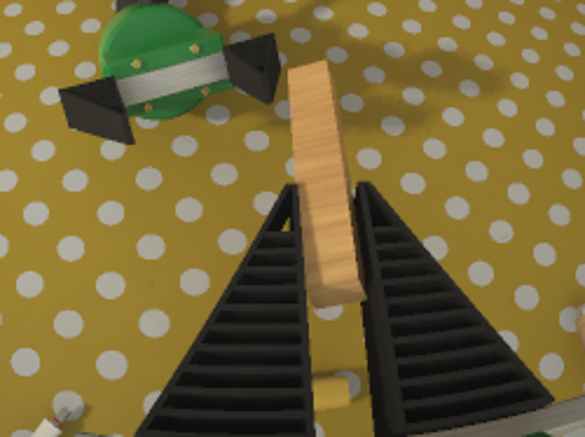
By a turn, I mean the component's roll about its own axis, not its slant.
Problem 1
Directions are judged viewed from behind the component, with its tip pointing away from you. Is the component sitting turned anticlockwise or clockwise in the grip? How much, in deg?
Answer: 18.5 deg anticlockwise
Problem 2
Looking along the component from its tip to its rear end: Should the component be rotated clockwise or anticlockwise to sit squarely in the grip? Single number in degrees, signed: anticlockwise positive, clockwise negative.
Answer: 18.5
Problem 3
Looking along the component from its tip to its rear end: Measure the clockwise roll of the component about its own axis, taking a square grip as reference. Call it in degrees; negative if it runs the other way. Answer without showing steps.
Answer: 18.5
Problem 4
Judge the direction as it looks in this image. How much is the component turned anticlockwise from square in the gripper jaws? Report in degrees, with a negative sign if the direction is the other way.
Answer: 18.5
